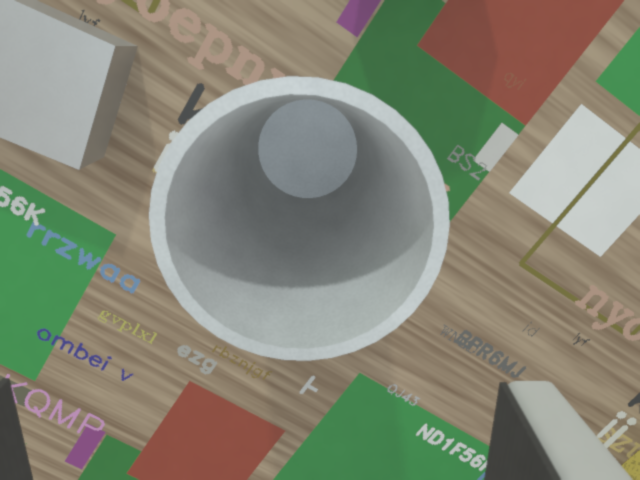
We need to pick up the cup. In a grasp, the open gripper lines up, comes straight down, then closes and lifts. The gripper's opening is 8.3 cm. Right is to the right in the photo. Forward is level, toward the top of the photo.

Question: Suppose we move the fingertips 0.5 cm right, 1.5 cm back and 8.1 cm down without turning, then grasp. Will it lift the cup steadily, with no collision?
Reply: No

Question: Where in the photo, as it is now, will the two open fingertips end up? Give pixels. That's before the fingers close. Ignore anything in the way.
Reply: [177, 299] and [424, 301]

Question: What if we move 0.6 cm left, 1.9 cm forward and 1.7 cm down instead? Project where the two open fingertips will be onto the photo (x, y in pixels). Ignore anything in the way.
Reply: [19, 290] and [444, 294]
